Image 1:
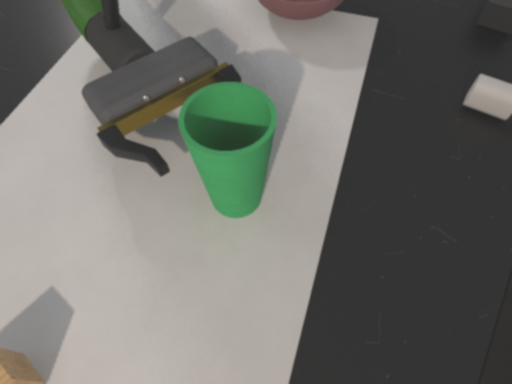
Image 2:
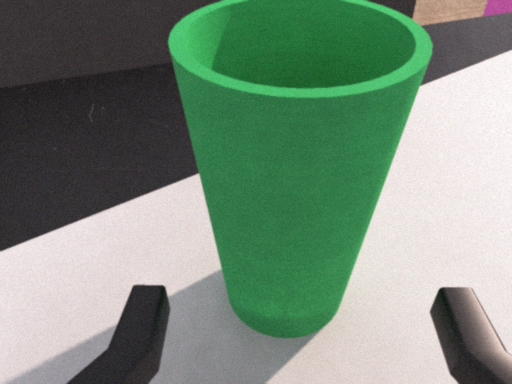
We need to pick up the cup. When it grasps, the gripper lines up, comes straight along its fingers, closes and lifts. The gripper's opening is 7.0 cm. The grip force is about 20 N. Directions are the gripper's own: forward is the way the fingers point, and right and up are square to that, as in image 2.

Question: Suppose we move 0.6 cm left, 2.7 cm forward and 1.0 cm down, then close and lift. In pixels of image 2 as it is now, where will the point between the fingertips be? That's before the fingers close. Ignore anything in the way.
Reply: (275, 249)

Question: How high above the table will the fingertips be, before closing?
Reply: 2.7 cm

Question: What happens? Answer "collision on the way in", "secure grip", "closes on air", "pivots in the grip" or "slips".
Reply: secure grip

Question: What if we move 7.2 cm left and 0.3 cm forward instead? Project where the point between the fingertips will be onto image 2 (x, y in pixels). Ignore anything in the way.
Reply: (35, 288)

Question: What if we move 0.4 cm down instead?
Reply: (299, 308)
